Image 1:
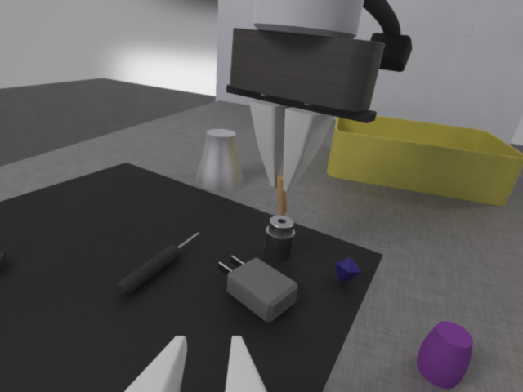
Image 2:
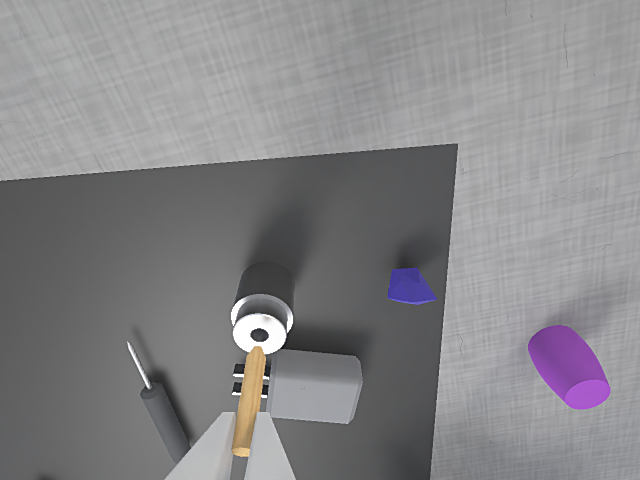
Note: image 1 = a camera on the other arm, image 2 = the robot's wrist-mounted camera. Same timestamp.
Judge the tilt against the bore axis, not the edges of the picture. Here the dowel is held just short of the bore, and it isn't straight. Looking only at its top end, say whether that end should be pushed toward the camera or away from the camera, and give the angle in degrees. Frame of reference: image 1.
Away from the camera, 11°
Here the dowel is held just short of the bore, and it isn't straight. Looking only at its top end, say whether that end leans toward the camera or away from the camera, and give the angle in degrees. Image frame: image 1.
Toward the camera, 11°
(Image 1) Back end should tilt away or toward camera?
away
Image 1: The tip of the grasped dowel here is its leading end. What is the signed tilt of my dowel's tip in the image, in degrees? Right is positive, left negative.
8°
